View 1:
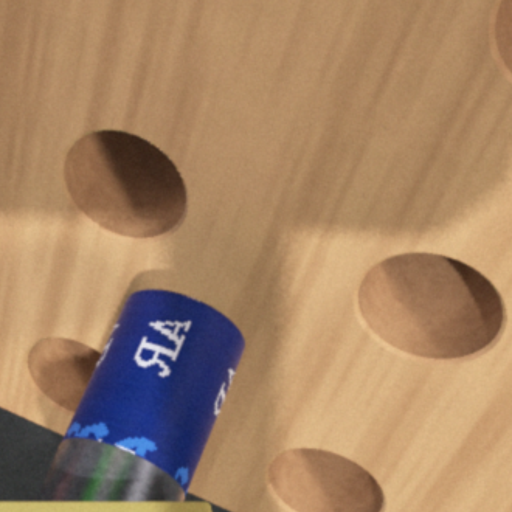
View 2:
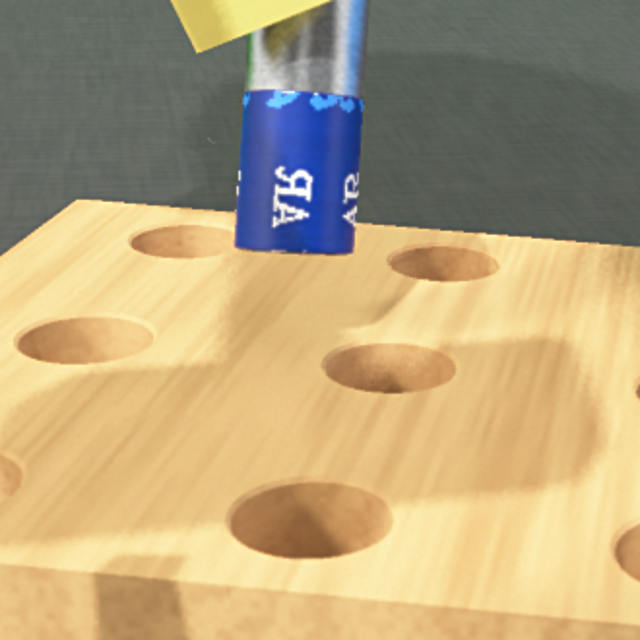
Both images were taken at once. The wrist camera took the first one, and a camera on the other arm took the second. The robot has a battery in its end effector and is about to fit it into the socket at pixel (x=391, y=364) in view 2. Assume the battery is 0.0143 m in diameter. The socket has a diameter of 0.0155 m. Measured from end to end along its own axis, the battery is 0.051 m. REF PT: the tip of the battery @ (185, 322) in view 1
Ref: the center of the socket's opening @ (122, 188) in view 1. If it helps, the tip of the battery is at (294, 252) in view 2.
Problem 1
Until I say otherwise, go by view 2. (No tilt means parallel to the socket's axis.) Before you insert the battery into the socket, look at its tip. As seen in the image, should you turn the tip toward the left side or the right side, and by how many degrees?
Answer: The right side, 2 degrees
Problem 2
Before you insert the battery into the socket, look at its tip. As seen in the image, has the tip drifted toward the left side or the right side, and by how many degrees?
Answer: The left side, 2 degrees
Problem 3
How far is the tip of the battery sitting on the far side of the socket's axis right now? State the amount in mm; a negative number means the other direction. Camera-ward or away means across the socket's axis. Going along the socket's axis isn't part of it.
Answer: 8.1
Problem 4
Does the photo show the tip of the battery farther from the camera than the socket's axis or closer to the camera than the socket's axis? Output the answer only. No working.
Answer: Farther
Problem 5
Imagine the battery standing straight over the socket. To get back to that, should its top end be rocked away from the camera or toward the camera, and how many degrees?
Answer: Toward the camera, 18 degrees.
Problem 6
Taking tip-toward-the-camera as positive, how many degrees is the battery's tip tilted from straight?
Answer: 18 degrees
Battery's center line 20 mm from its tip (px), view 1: (118, 479)
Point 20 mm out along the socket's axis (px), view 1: (53, 296)
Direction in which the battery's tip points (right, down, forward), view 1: [0.41, -0.83, 0.38]
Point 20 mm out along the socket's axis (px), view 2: (396, 204)
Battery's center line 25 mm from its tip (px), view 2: (307, 47)
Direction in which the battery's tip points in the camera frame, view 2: [-0.05, 1.00, -0.05]
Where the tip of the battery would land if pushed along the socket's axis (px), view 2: (292, 338)
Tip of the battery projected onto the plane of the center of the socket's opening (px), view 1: (216, 261)
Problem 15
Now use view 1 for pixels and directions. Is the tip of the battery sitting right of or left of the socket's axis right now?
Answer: Right
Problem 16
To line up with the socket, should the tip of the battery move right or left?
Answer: Left
